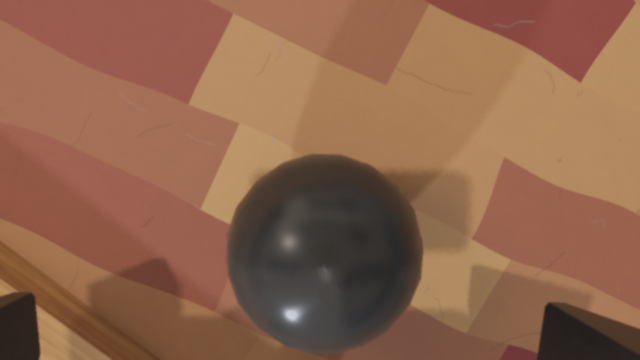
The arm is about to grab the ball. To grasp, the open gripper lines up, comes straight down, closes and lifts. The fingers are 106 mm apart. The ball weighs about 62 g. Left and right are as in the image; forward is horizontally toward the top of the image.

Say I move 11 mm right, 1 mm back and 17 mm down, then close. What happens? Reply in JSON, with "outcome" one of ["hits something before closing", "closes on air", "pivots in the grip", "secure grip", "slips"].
{"outcome": "slips"}
